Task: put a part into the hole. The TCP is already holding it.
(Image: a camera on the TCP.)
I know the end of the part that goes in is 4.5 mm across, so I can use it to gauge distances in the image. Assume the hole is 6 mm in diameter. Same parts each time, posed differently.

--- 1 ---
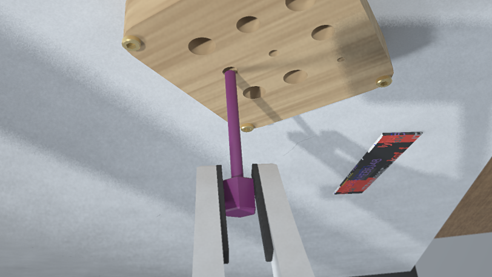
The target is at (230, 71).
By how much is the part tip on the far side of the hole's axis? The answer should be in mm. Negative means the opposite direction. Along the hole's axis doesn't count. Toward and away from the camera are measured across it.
0
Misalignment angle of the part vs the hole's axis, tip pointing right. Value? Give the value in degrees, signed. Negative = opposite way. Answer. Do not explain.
0
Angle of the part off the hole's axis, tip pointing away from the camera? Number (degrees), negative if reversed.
0
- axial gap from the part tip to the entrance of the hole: 0 mm

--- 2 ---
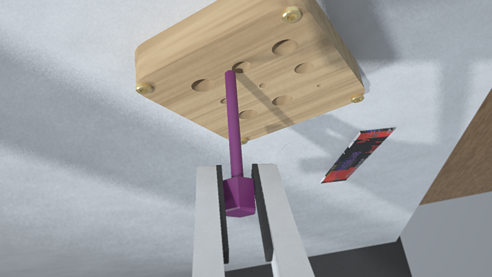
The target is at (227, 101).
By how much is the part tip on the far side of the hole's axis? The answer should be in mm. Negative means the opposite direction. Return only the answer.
-29
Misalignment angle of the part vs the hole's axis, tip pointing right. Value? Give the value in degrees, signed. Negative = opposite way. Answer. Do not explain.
4
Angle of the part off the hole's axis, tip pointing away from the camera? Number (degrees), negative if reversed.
3
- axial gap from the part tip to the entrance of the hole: 3 mm

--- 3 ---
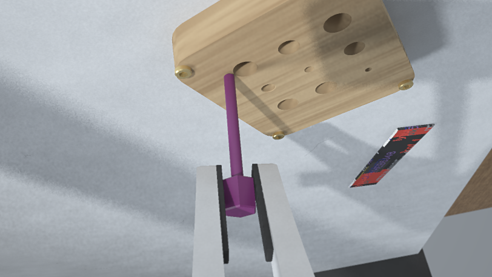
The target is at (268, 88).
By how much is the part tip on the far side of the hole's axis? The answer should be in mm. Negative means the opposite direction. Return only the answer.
-16
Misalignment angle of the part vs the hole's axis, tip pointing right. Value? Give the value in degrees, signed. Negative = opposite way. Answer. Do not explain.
4
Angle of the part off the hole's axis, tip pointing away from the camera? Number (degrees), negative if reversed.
4
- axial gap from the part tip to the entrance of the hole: 0 mm

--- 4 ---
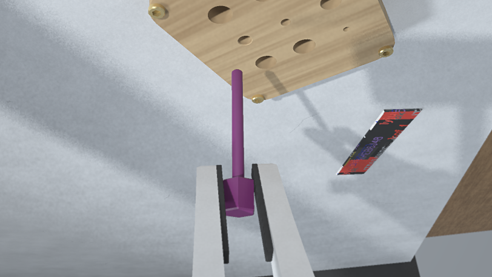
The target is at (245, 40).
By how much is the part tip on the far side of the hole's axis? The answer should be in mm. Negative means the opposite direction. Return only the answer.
-7
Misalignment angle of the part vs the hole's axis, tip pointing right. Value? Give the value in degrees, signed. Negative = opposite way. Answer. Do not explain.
3
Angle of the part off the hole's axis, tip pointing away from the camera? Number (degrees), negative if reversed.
0
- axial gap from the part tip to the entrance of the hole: 21 mm

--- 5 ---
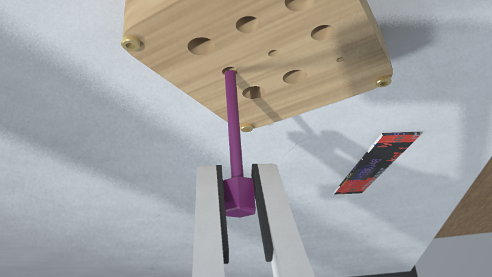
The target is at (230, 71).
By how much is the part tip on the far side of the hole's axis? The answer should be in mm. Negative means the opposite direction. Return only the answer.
0
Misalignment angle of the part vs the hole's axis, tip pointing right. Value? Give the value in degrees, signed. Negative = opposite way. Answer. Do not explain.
0
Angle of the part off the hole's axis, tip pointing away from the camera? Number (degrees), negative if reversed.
0
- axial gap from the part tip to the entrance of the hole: 0 mm

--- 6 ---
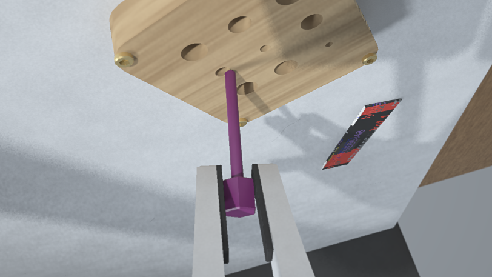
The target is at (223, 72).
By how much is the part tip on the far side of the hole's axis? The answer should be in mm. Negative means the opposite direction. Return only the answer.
1
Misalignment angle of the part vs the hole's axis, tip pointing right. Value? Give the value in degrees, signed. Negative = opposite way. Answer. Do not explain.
10
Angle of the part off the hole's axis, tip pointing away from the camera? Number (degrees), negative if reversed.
3
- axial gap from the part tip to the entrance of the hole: 0 mm

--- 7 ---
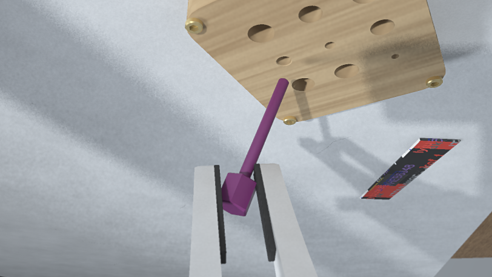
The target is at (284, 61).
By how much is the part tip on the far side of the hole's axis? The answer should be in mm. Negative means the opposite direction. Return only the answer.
1
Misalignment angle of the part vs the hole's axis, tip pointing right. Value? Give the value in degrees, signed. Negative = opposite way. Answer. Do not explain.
20
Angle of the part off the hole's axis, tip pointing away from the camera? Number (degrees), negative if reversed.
5
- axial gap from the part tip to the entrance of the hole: 9 mm
